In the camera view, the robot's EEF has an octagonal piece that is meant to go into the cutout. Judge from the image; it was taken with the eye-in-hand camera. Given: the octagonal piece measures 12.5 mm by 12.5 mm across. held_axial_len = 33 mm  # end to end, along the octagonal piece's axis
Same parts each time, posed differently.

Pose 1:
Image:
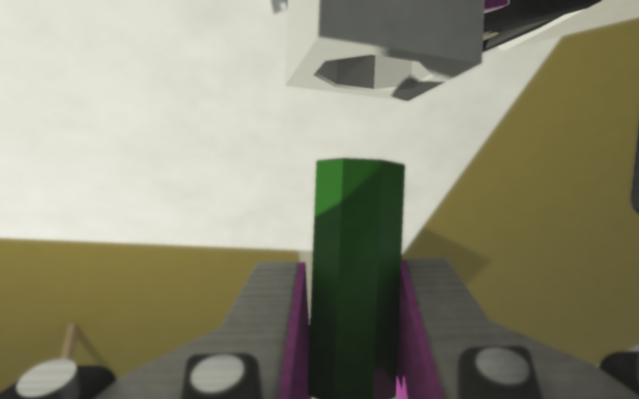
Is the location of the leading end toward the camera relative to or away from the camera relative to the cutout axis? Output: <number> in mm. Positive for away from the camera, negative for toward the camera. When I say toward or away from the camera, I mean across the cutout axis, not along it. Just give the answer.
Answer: 4.1

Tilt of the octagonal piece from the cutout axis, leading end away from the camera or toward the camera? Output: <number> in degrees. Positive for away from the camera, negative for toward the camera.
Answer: 0.0

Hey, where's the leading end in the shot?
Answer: [359, 163]

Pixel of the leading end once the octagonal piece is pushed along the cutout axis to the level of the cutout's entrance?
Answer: [362, 84]

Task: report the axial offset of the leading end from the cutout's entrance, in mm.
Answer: 11.5 mm

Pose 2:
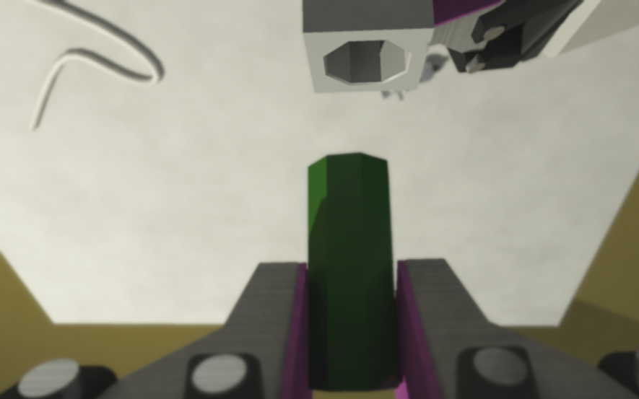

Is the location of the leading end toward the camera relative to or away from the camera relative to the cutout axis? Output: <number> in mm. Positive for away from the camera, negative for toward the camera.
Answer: -4.2

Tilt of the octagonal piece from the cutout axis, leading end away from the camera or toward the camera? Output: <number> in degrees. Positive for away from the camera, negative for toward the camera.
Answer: 4.9

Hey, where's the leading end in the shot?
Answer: [349, 168]

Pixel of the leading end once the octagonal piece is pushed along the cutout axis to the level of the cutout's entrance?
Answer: [346, 52]

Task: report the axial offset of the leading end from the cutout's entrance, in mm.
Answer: 20.3 mm

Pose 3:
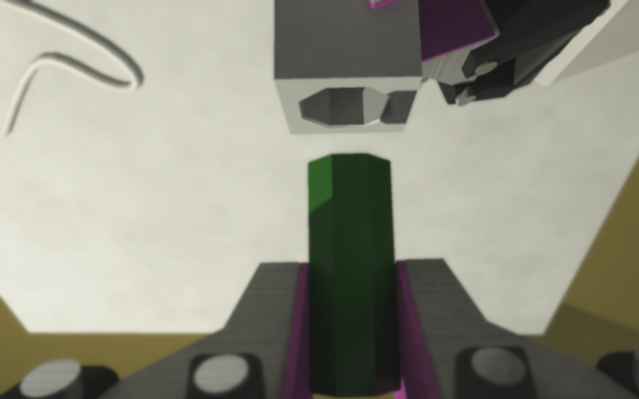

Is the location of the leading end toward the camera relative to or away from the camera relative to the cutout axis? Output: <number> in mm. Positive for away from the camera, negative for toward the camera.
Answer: 0.0

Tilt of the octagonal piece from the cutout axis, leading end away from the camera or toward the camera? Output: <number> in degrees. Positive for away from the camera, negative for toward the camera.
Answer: 0.0

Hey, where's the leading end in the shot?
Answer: [349, 165]

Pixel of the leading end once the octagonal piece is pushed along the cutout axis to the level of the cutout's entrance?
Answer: [347, 109]

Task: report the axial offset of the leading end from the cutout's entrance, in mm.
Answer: 9.3 mm

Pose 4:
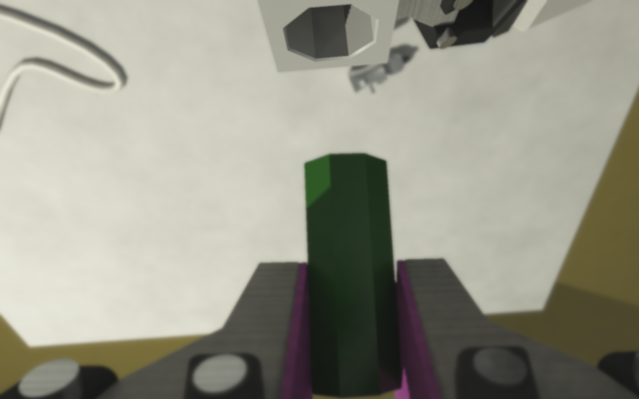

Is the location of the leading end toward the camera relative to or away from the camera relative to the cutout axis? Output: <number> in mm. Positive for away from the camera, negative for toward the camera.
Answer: 0.7

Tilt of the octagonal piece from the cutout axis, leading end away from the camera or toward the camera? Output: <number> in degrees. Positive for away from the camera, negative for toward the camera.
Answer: 0.3

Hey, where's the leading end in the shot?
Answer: [344, 165]

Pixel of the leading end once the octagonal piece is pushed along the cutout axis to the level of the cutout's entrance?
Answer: [331, 38]

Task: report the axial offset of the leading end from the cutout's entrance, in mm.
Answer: 22.1 mm

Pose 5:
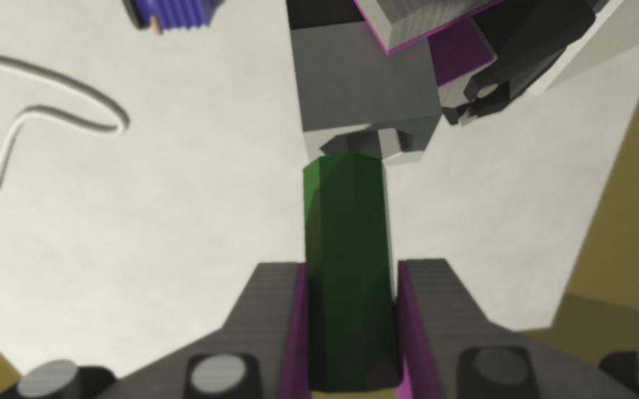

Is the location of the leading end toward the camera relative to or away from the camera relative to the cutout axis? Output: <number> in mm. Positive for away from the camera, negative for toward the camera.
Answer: -2.5

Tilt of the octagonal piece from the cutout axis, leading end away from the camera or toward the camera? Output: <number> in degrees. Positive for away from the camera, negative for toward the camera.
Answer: 2.8

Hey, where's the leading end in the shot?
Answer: [344, 167]

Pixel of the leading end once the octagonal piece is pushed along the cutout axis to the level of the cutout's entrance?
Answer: [342, 148]

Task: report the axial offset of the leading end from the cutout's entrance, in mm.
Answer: 3.4 mm

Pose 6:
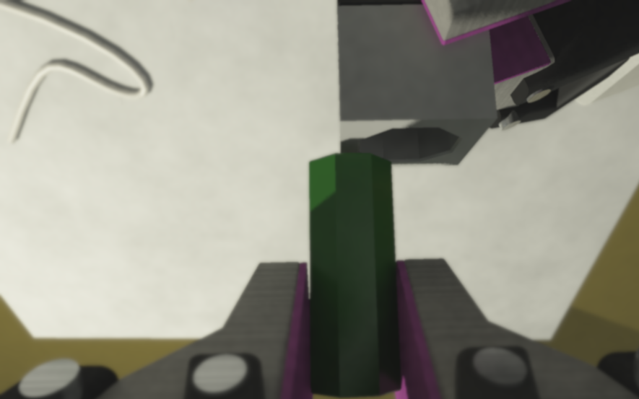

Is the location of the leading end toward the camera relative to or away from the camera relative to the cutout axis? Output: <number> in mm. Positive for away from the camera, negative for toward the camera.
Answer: 1.5

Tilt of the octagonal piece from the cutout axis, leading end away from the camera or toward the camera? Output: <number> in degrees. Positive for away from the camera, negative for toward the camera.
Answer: 0.0

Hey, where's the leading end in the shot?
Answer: [348, 165]

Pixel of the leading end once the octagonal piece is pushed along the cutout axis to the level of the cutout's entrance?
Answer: [348, 152]

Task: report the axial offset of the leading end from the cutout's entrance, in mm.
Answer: 2.0 mm

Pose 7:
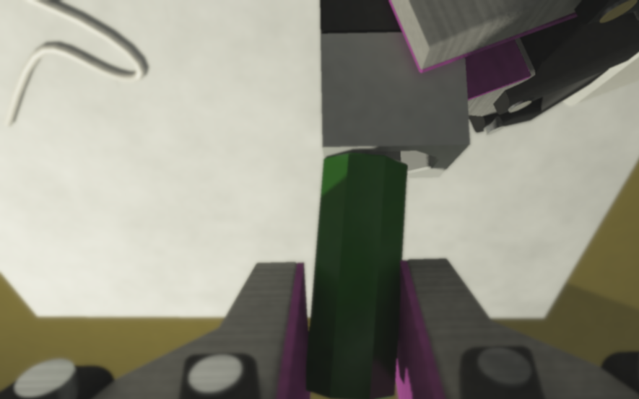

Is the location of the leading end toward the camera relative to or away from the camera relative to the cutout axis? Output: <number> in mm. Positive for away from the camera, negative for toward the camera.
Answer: -3.5

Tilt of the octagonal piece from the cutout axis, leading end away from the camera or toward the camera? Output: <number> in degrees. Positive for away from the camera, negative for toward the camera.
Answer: 0.5

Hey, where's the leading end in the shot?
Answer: [364, 164]

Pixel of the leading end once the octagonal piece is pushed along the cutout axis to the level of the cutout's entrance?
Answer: [364, 160]

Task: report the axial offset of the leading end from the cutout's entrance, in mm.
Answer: 0.7 mm

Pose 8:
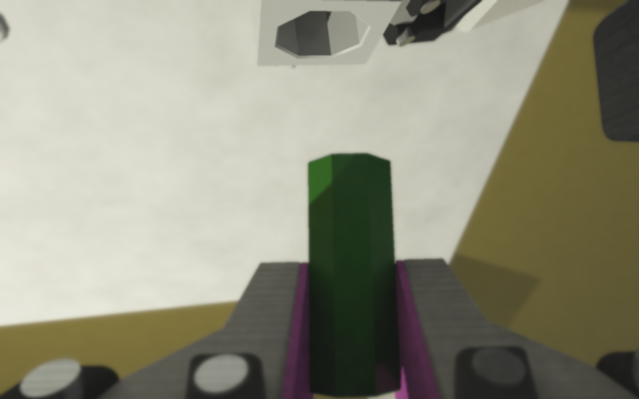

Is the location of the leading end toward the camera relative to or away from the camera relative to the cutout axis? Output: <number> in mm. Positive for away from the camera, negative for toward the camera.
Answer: -1.7

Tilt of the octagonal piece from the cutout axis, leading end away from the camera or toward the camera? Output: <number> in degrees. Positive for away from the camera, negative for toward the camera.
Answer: 5.2

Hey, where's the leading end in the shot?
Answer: [349, 165]

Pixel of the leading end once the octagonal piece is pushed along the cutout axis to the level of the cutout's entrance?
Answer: [332, 30]

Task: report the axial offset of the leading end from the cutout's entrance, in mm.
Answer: 22.3 mm
